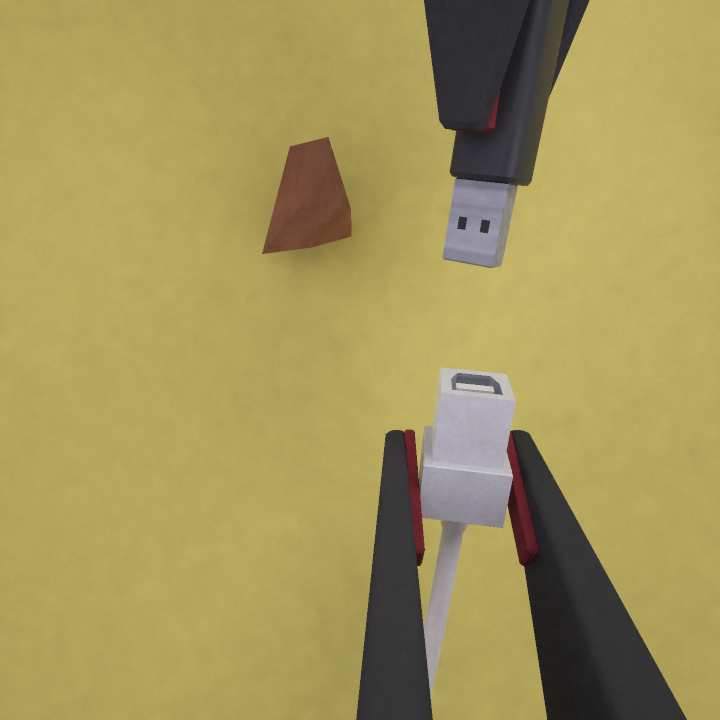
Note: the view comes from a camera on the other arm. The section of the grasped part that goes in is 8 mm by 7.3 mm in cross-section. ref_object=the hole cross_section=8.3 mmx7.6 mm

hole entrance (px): [475, 383]
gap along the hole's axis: 20.8 mm
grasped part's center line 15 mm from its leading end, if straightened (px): [489, 159]
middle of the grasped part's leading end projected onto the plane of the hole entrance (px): [458, 384]
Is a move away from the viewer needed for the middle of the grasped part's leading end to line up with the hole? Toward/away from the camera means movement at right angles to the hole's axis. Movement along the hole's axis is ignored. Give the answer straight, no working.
yes
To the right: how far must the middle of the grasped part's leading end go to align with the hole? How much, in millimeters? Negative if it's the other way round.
2.8
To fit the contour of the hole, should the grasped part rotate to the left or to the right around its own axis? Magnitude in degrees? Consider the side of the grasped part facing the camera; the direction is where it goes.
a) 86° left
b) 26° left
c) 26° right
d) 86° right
c
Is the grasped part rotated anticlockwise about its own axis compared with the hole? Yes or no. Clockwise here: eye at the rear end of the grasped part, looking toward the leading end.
no
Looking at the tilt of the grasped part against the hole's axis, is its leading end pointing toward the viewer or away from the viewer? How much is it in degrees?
4° toward
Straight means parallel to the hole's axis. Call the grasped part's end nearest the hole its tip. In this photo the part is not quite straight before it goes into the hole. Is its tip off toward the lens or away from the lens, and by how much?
Toward the lens, 4°
